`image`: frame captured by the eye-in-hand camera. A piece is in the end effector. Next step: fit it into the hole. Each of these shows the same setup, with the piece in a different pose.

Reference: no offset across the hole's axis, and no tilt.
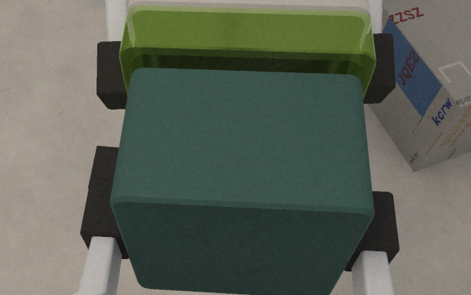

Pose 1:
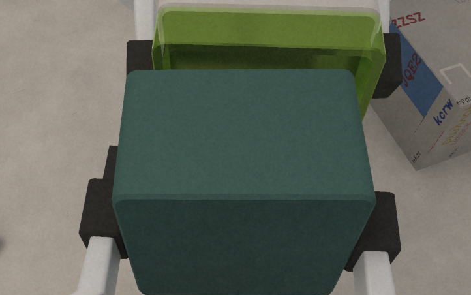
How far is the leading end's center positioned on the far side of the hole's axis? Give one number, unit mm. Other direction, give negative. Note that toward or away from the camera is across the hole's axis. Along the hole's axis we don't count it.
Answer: -8.0

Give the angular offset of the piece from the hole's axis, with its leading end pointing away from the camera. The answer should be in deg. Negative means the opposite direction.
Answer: +2
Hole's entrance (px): [259, 120]
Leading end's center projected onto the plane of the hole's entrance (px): [237, 101]
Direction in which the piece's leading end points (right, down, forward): [0.02, -0.85, 0.53]

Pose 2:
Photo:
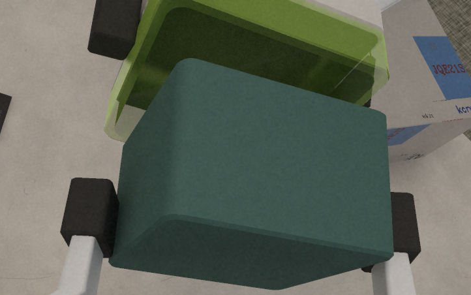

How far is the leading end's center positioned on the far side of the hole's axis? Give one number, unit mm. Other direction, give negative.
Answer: +1.0

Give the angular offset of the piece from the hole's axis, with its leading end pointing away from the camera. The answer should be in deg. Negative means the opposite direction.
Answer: -9
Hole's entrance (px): [233, 109]
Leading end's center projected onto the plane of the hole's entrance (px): [243, 111]
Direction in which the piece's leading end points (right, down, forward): [0.07, -0.94, 0.34]

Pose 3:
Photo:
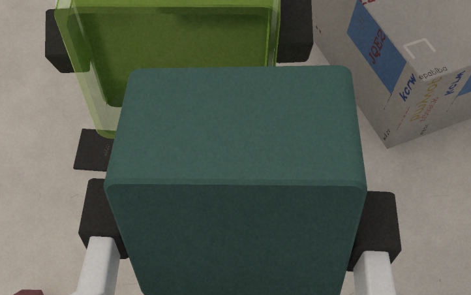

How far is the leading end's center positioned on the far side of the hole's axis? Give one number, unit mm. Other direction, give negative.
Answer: -4.2

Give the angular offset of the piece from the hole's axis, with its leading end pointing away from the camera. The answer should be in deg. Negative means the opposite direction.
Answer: +8
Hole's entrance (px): [174, 84]
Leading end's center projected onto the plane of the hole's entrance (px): [242, 79]
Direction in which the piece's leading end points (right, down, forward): [0.08, -0.80, 0.60]

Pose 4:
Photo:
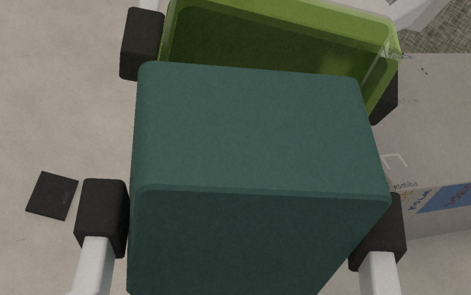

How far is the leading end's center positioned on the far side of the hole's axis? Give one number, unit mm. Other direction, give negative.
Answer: +2.1

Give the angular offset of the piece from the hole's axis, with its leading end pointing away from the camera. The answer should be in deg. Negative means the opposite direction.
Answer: -8
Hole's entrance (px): [255, 113]
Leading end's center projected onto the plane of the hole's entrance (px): [233, 118]
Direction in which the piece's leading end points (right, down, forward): [-0.04, -0.83, 0.55]

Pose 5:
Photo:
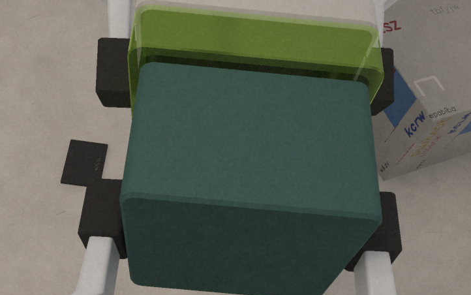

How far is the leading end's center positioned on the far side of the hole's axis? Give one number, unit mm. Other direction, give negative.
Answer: -0.2

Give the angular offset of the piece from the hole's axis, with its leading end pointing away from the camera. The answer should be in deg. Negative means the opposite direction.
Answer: 0
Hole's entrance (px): [241, 133]
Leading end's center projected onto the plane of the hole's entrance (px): [241, 133]
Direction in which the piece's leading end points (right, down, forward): [0.07, -0.87, 0.48]

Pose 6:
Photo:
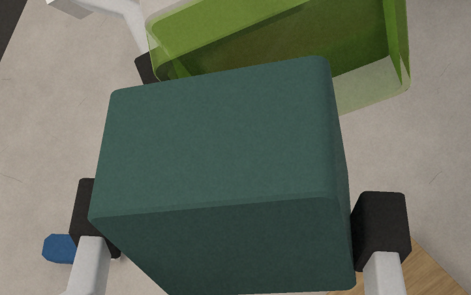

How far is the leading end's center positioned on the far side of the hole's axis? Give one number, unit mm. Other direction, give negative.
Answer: +1.9

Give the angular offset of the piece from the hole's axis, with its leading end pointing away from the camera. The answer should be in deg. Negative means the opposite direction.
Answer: +11
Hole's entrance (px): [295, 81]
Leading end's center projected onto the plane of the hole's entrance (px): [230, 105]
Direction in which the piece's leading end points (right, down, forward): [0.07, -0.87, 0.48]

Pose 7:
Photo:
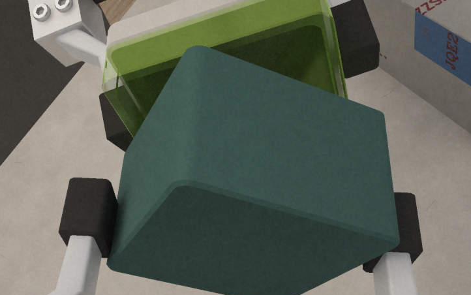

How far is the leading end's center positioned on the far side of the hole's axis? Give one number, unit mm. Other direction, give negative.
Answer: -2.4

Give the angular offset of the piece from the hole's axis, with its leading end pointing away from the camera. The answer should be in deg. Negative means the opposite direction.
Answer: -8
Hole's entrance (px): [241, 128]
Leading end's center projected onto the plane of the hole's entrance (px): [242, 122]
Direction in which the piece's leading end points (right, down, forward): [0.07, -0.87, 0.48]
